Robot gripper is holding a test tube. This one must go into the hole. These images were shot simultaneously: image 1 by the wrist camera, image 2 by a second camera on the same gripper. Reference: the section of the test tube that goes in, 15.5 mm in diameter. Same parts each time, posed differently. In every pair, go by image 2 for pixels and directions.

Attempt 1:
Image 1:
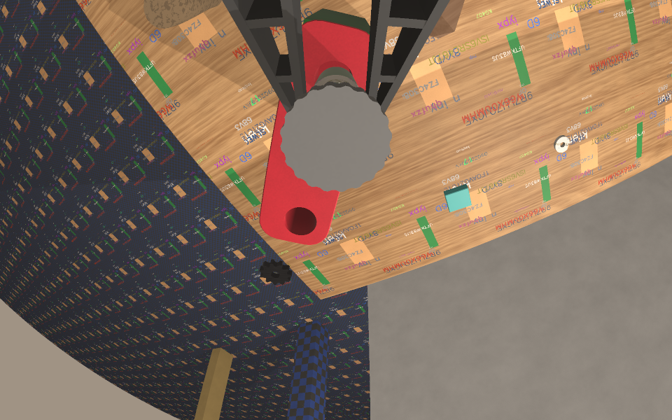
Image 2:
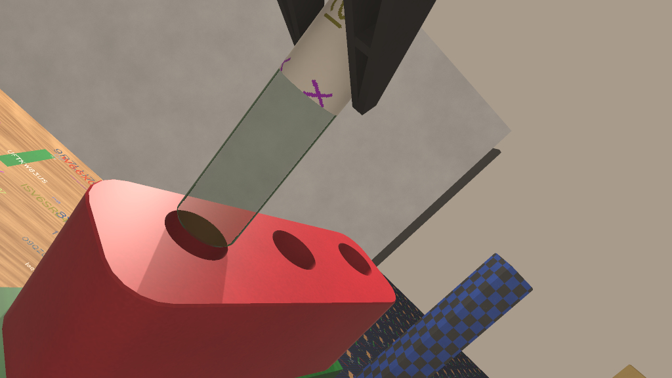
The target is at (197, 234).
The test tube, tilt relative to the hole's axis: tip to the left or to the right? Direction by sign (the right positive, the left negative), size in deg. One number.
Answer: 0.2
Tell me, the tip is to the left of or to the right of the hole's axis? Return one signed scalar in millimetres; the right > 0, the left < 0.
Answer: 0.1

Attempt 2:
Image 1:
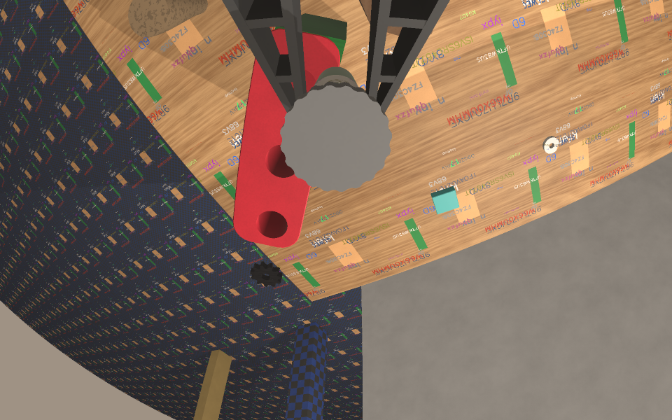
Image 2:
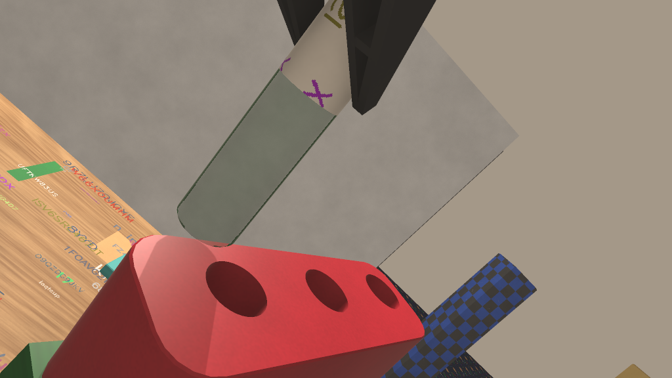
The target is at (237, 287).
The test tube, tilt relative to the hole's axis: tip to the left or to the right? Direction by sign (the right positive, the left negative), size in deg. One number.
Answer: 0.0
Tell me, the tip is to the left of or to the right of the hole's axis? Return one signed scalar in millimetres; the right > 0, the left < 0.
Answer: -14.6

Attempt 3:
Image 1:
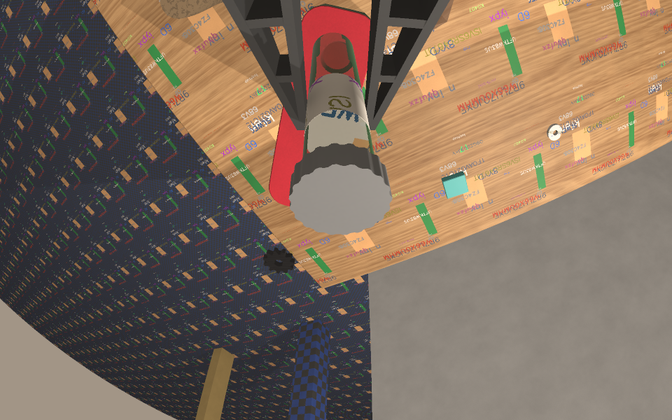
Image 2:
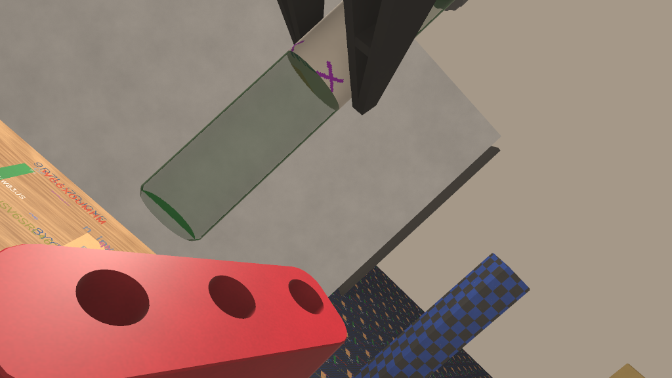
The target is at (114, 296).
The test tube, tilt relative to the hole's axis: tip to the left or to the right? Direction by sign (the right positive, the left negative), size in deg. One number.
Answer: -10.6
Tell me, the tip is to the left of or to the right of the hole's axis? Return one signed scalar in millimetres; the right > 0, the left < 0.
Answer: -0.9
